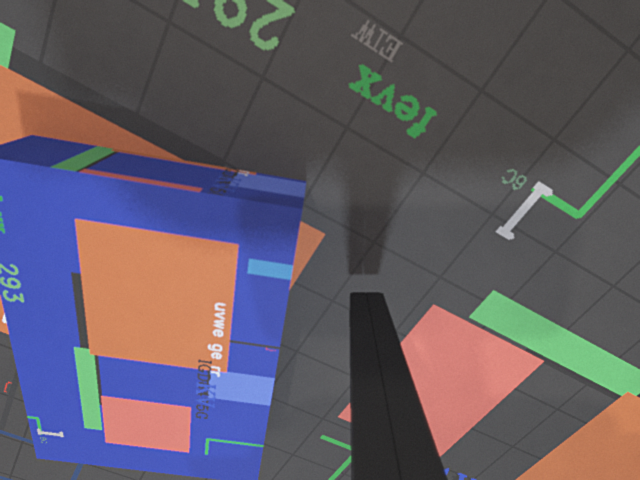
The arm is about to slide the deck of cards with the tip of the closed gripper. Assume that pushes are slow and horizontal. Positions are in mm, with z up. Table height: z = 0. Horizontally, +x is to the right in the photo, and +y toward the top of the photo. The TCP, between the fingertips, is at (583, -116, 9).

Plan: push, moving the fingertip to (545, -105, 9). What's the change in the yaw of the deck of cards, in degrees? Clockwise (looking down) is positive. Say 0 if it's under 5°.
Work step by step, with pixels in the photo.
The push goes from (365, 300) to (206, 259).
In the photo, it goes mostly left.
The center of mass is at (159, 332).
The push's line passes above the center of mass.
Pushing left, above the center of mass, turns it counterclockwise.
Answer: -21

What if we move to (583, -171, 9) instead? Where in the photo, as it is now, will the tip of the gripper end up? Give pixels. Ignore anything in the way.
(356, 449)
